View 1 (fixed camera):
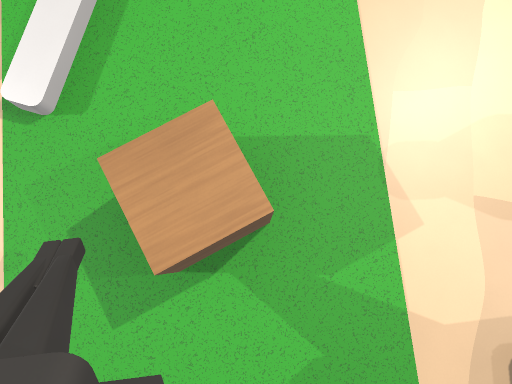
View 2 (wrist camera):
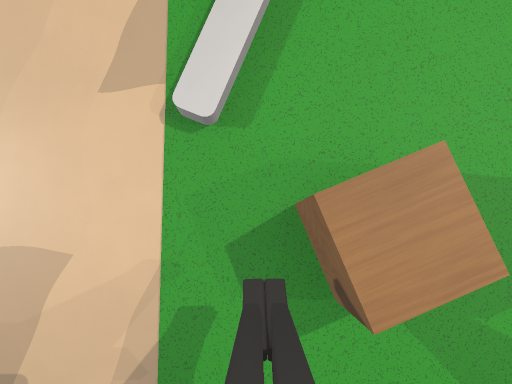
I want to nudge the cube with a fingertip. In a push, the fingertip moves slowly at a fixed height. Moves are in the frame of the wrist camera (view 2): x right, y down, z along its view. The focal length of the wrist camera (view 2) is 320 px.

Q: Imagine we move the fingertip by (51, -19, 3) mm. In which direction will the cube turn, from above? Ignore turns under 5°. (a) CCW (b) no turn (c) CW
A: b

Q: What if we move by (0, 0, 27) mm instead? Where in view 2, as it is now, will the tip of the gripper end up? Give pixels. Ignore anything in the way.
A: (262, 268)

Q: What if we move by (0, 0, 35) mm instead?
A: (262, 265)

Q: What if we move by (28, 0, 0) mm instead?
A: (335, 285)

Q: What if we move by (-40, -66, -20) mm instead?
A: (145, 105)

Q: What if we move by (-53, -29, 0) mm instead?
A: (130, 211)

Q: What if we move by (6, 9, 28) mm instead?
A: (274, 287)

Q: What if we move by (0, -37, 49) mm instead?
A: (261, 192)
